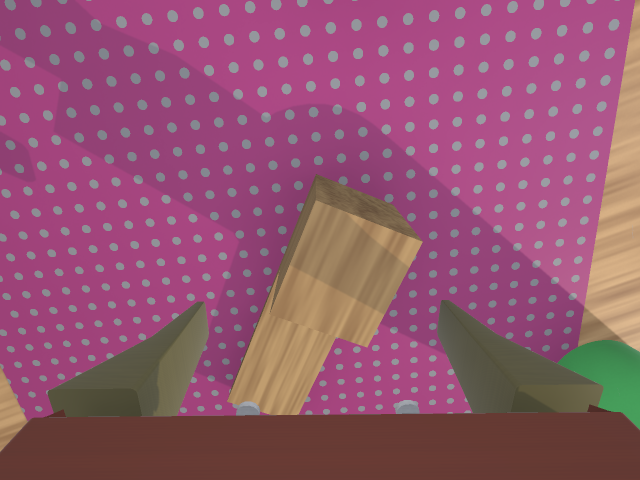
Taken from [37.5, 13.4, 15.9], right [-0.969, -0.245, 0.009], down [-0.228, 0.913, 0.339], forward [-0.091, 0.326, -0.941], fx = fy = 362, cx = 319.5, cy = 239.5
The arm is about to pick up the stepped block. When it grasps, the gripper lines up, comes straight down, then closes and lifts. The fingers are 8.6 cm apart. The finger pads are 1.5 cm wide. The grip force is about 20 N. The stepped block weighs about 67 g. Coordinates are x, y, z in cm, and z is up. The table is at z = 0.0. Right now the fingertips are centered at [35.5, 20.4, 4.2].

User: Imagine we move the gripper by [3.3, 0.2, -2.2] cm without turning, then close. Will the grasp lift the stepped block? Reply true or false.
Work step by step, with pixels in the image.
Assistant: Open fingertips: [143, 279] and [347, 277]
Their height above the table: 2.1 cm
Way in: a finger hits the stepped block at [353, 326].
Answer: false
